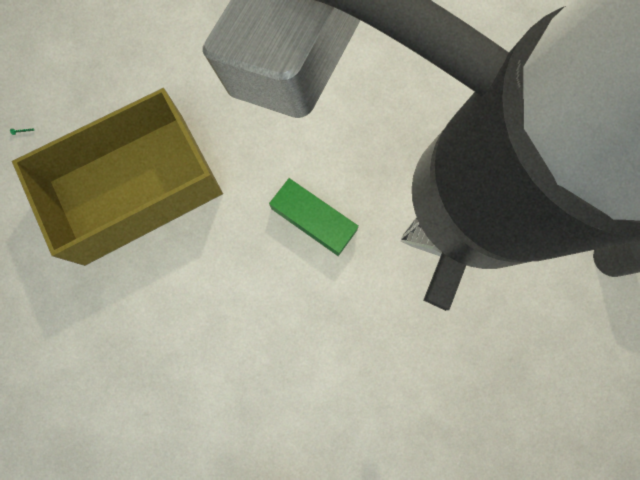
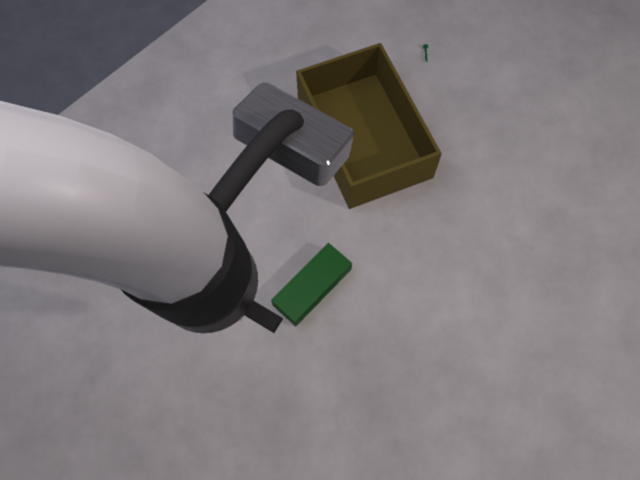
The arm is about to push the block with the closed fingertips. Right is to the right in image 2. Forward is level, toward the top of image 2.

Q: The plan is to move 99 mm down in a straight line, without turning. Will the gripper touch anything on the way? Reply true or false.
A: false
